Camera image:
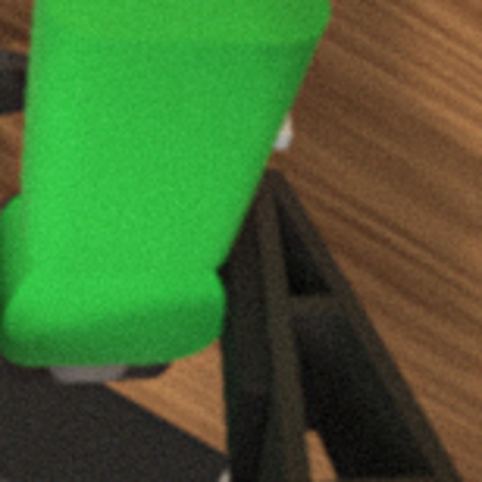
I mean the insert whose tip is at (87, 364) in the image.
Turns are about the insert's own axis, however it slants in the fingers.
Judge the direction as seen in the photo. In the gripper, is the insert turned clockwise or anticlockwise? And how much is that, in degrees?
5 degrees anticlockwise

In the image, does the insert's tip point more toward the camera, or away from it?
Away

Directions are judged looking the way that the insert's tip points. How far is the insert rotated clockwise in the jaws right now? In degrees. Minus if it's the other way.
-5

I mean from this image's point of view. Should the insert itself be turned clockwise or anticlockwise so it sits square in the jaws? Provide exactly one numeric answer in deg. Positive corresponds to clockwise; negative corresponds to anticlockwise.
5
